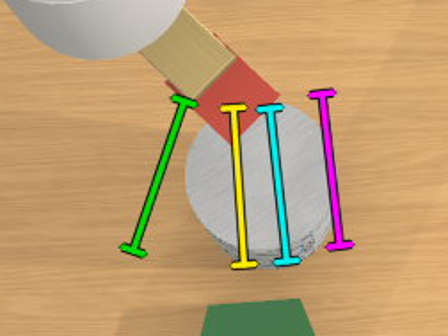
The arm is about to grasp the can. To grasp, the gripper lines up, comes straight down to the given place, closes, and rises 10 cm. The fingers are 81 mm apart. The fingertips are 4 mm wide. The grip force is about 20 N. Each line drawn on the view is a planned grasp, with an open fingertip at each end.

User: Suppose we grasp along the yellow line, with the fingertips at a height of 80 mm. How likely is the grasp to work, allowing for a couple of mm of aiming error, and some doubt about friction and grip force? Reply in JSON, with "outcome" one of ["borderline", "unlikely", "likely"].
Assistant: {"outcome": "likely"}
